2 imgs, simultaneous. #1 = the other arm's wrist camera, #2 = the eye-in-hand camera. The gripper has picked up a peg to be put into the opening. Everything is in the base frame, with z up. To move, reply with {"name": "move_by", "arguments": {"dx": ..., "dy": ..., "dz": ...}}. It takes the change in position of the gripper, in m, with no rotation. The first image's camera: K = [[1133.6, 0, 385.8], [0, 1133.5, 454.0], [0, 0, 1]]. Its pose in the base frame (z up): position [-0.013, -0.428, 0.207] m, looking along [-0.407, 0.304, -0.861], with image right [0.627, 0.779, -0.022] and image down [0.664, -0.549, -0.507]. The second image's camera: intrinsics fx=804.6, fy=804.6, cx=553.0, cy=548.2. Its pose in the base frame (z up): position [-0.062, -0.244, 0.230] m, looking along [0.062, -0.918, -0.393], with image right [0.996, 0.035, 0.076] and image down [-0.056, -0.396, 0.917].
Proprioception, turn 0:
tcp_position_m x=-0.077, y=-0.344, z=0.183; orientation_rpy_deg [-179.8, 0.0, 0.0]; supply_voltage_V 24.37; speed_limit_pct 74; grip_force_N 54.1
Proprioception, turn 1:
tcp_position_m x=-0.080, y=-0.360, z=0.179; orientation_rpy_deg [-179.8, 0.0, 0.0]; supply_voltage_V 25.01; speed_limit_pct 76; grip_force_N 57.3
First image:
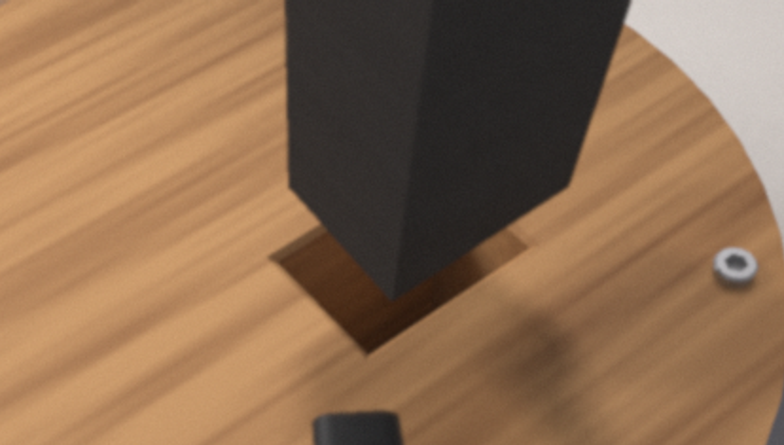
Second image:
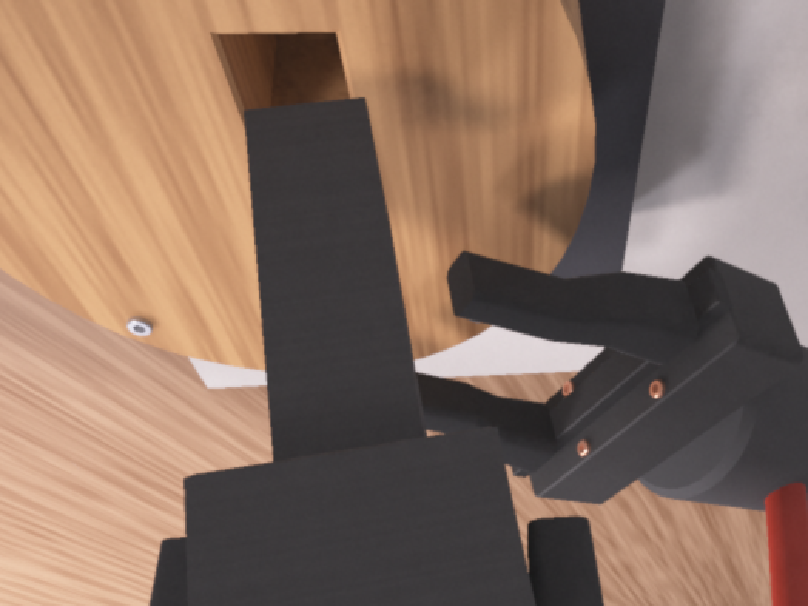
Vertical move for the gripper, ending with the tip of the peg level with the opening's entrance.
{"name": "move_by", "arguments": {"dx": 0.000, "dy": 0.000, "dz": -0.018}}
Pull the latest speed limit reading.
76%
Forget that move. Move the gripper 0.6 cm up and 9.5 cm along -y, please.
{"name": "move_by", "arguments": {"dx": 0.000, "dy": -0.095, "dz": 0.006}}
